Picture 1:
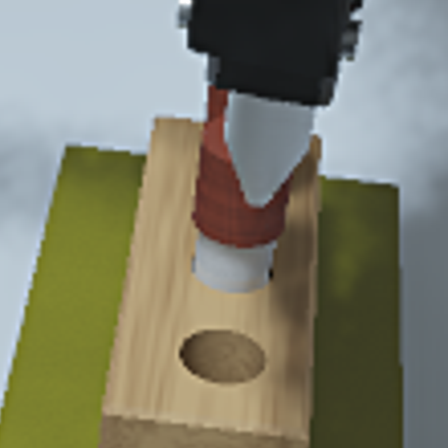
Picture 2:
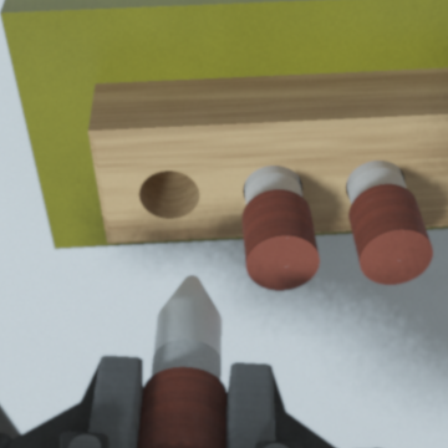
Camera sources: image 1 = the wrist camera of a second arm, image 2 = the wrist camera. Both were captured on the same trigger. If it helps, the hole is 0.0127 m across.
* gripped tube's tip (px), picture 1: (256, 199)
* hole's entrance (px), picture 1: (222, 356)
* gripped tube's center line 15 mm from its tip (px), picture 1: (271, 110)
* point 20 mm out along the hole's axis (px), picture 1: (238, 244)
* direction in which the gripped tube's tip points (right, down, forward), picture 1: [-0.10, 0.75, 0.66]
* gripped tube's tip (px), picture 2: (192, 280)
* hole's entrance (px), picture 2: (169, 195)
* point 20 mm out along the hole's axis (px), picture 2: (168, 258)
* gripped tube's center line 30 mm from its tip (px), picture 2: (184, 407)
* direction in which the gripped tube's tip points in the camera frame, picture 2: [-0.01, -0.69, 0.73]
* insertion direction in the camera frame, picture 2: [-0.06, -0.68, 0.73]
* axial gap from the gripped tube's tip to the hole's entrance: 24.8 mm
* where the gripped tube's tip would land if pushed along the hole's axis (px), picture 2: (190, 200)
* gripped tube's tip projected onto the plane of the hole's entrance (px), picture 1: (236, 339)

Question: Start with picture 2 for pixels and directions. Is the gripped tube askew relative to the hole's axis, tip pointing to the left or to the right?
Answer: right

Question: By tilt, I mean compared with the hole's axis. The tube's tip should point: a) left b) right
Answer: a

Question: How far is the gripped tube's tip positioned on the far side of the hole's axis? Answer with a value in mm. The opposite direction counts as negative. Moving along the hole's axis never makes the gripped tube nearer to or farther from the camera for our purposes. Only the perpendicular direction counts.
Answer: 1.4

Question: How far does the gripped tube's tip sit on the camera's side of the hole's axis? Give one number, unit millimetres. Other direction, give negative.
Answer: -1.4

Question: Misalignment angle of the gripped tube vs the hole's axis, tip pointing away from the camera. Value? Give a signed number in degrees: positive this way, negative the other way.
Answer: -1

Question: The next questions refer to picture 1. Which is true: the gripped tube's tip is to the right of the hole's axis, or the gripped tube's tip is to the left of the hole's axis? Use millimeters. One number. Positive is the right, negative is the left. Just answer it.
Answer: 1.6

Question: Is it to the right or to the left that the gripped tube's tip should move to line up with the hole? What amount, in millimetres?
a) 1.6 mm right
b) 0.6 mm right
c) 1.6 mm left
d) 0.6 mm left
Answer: c

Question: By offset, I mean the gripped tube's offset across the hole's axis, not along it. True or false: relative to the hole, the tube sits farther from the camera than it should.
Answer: True

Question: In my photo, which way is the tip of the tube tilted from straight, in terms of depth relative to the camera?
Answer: Away from the camera

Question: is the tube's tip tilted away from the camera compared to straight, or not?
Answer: yes
